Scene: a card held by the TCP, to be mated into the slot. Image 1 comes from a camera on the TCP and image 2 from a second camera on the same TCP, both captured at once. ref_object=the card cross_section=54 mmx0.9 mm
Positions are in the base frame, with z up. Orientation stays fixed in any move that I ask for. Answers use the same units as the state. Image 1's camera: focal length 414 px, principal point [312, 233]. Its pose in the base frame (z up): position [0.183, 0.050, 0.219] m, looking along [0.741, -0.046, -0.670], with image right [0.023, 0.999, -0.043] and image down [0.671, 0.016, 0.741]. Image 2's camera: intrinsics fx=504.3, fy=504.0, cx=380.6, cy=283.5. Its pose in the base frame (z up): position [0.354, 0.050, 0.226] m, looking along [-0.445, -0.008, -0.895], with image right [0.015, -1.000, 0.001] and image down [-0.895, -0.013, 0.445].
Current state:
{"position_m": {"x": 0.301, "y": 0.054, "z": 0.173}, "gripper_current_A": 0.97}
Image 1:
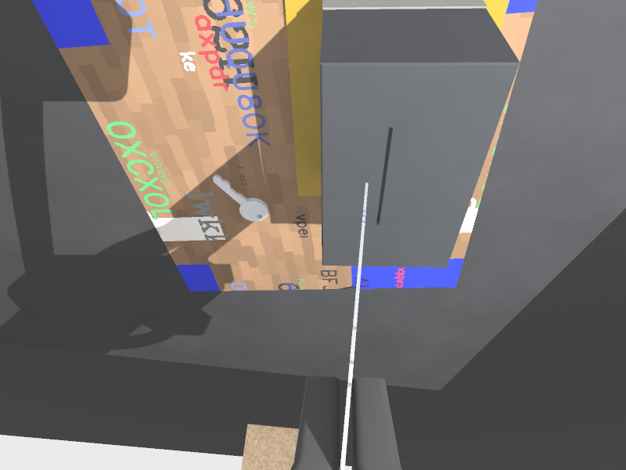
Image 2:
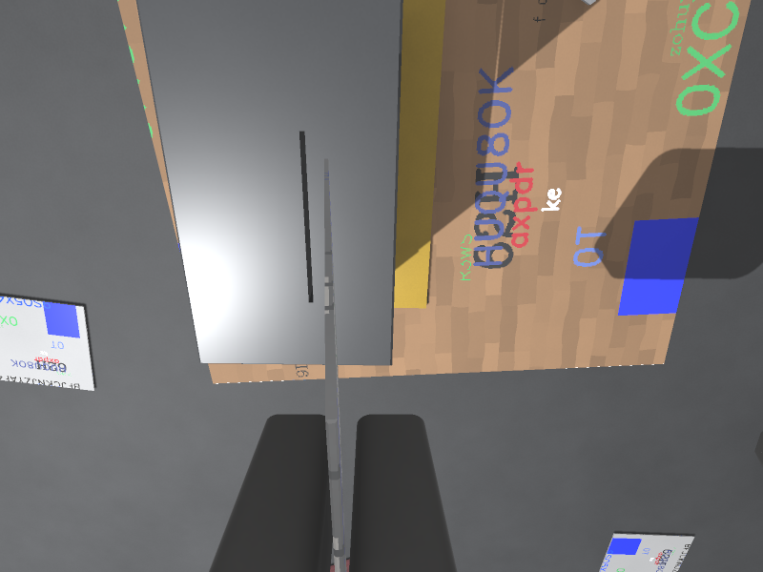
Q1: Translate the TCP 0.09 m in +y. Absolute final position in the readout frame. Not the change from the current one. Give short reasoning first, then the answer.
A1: Now at {"x": 0.301, "y": 0.054, "z": 0.173}
Move by {"x": 0.000, "y": 0.090, "z": 0.000}
x: 0.301 + 0.000 = 0.301
y: 0.054 + 0.090 = 0.144
z: 0.173 + 0.000 = 0.173
Final answer: {"x": 0.301, "y": 0.144, "z": 0.173}
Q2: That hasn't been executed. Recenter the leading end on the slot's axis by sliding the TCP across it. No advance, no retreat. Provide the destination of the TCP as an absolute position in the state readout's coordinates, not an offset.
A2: {"x": 0.301, "y": 0.064, "z": 0.173}
